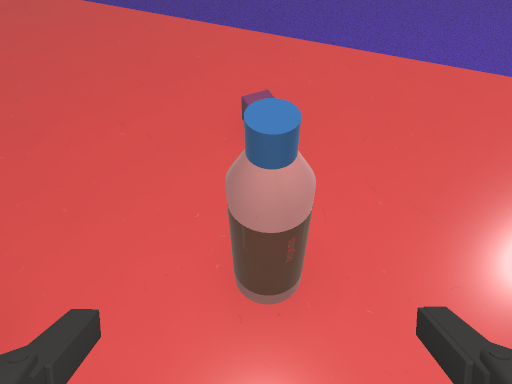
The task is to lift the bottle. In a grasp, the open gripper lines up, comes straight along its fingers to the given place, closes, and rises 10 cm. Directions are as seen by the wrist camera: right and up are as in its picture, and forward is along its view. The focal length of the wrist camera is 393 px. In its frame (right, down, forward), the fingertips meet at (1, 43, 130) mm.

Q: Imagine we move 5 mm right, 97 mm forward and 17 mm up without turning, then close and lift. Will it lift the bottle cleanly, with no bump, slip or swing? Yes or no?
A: No
